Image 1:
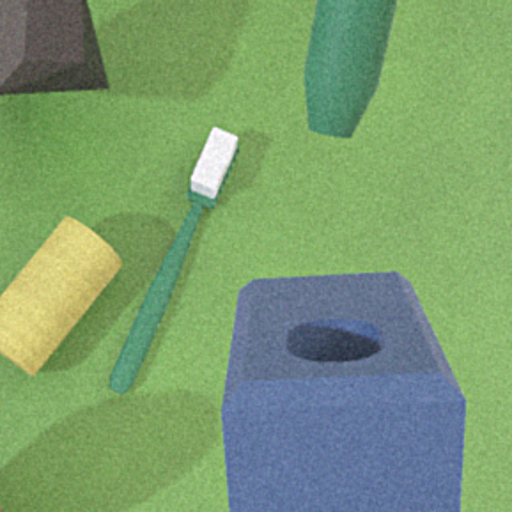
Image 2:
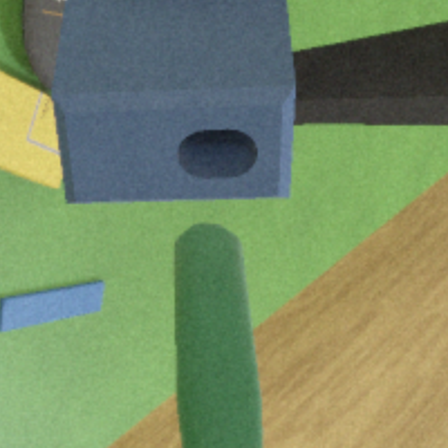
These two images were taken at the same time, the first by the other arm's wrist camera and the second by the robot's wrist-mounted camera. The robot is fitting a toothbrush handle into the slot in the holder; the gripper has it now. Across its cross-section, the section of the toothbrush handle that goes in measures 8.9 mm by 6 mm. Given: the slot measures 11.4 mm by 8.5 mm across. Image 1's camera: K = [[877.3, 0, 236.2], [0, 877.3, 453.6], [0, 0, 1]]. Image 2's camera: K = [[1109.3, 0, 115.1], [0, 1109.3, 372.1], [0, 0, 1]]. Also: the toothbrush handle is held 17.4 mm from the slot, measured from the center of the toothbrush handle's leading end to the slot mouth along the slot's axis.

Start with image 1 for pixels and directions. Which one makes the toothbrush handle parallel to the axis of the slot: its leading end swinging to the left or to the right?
Right

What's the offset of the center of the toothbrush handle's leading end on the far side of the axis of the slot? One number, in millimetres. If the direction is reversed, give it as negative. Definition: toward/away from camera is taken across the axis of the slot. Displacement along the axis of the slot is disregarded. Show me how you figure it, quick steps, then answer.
Image 1: leading end at (330, 131), slot at (334, 339)
Image 2: leading end at (206, 235), slot at (217, 154)
Let g be the gap along the axis, d the offset away from image 1's camera, and s the offset to the right in image 1
s ≈ 0.0 mm
In image 1 it looks 16.9 mm out along the axis: 0.94 g + 0.34 d = 16.9
In image 2 it looks -1.6 mm across the axis (right is positive): -1.0 d + 0.06 s = -1.6
Solving: g = 17.4 mm, d = 1.6 mm
Answer: 1.6

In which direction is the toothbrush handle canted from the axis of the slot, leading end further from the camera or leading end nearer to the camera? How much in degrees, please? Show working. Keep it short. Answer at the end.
If it were straight, the toothbrush handle would be seen about 83° from end-on
It's seen about 82° from end-on
Its rear end leans 83 - 82 = 1° nearer to the camera, so its leading end points further from the camera
Answer: Further, 1 deg

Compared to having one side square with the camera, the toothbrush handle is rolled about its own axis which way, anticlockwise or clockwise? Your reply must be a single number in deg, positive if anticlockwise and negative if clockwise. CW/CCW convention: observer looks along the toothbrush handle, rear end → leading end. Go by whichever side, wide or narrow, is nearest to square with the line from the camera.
-2

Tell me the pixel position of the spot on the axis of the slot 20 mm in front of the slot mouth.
(330, 98)

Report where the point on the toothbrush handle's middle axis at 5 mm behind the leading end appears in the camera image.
(344, 65)

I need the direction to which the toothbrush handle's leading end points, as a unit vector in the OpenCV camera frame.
[-0.16, 0.86, 0.48]

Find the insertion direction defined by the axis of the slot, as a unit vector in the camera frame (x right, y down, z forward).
[0.07, 0.89, 0.45]

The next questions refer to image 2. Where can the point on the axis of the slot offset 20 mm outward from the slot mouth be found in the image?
(219, 249)

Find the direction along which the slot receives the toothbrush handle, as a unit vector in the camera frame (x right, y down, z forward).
[0.05, -0.74, 0.67]

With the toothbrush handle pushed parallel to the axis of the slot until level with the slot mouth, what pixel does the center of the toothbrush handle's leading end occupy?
(206, 154)

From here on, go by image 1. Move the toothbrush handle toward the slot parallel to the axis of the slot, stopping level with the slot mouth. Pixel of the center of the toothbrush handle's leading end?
(334, 333)

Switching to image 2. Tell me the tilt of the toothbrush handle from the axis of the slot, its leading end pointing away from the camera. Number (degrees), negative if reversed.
13

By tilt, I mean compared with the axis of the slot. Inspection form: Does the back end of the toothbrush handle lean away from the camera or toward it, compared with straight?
The back end leans 13° toward the camera.
